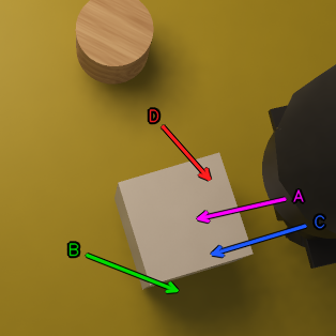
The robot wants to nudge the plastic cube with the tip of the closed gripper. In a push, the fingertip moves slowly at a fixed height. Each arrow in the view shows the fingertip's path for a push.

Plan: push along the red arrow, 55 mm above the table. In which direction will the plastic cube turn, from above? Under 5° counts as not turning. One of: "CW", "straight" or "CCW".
CW
